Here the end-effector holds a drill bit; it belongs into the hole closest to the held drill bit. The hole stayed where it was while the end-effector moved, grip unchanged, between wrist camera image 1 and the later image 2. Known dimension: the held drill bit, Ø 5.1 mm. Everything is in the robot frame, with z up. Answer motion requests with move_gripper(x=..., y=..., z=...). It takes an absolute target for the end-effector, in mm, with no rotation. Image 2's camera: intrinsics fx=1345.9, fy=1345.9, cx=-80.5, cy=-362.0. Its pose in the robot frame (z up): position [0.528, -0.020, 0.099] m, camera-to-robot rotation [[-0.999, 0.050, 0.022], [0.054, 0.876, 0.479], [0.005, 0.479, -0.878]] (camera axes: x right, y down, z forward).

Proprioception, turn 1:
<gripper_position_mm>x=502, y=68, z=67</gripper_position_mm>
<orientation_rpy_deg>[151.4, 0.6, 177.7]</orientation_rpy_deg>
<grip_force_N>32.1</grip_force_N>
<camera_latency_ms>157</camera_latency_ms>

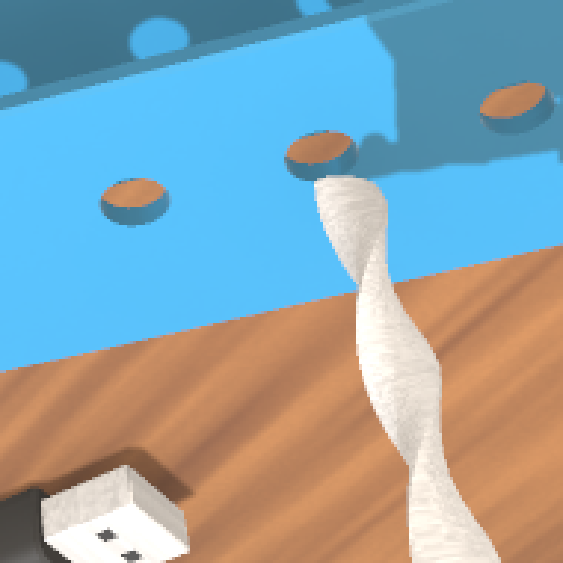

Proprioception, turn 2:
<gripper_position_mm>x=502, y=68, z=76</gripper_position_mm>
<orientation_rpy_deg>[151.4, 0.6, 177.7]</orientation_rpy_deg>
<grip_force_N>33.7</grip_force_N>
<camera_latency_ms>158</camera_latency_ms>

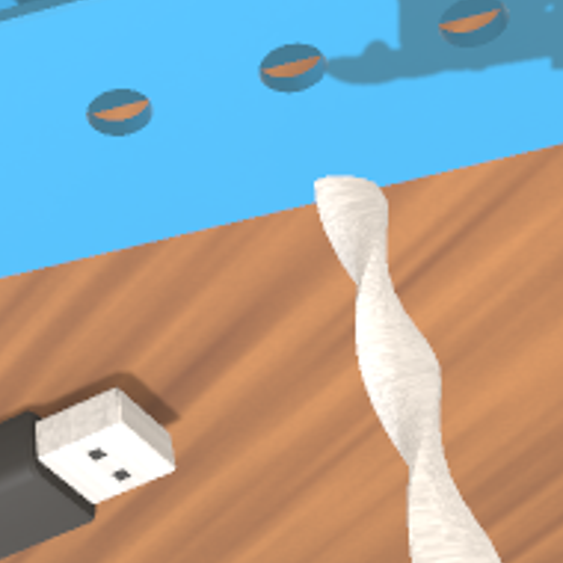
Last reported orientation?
[151.4, 0.6, 177.7]
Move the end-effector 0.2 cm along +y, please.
move_gripper(x=502, y=70, z=76)
